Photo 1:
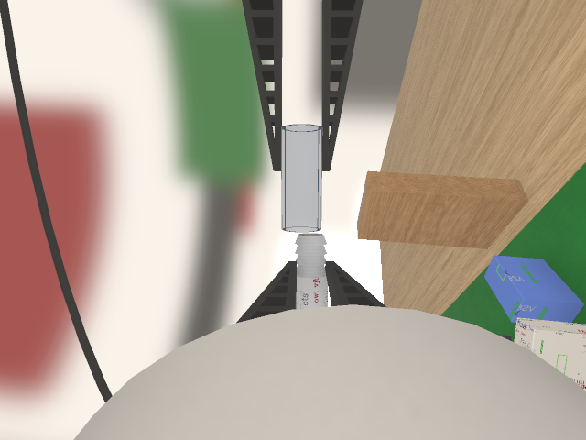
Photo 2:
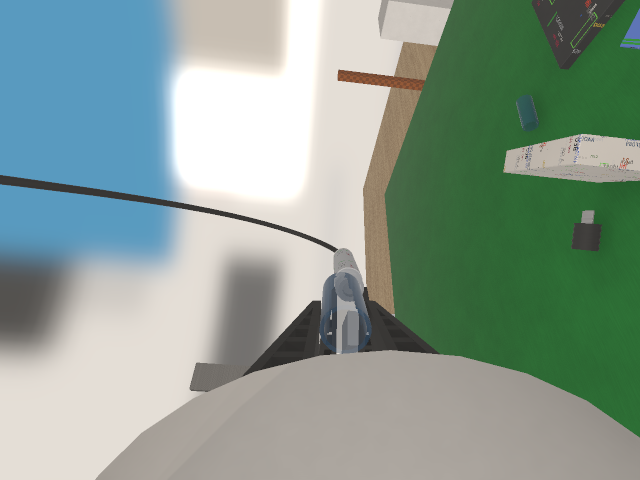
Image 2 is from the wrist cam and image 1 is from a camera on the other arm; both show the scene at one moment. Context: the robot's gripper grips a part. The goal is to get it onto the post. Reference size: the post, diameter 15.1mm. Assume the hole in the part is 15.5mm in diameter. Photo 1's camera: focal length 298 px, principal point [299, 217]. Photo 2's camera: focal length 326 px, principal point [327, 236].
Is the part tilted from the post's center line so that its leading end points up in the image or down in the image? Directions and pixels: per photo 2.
Up

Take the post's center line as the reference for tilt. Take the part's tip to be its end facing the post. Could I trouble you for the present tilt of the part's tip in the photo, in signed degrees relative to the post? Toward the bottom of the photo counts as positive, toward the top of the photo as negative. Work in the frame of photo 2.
-3.4°

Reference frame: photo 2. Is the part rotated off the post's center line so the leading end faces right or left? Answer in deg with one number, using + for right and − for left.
-0.2

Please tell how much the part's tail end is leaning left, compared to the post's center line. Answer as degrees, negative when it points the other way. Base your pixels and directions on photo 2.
-0.2
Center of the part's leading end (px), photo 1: [301, 229]
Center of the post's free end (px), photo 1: [310, 234]
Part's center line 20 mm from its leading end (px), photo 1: [301, 186]
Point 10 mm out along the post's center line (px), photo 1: [310, 213]
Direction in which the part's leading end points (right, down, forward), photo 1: [0.00, 0.99, 0.10]
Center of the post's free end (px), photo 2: [350, 289]
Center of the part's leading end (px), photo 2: [341, 290]
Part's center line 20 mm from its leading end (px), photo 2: [342, 304]
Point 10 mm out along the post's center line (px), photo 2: [351, 294]
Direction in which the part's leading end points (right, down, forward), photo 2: [0.01, -0.15, 0.99]
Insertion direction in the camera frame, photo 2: [0.02, -0.09, 1.00]
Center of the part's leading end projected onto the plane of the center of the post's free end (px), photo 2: [341, 288]
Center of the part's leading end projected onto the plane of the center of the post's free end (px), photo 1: [301, 234]
